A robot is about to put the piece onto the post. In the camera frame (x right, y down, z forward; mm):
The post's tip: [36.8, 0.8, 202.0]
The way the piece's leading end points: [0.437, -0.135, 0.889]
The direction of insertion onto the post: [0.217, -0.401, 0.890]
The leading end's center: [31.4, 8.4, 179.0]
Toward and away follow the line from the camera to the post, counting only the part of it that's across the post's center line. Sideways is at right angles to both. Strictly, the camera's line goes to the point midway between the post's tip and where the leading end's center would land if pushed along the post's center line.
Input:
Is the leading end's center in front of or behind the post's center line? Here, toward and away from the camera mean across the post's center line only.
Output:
In front
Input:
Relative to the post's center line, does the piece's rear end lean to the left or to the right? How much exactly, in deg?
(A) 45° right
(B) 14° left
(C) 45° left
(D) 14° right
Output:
B
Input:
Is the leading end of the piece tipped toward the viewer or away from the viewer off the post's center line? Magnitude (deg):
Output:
Away, 14°
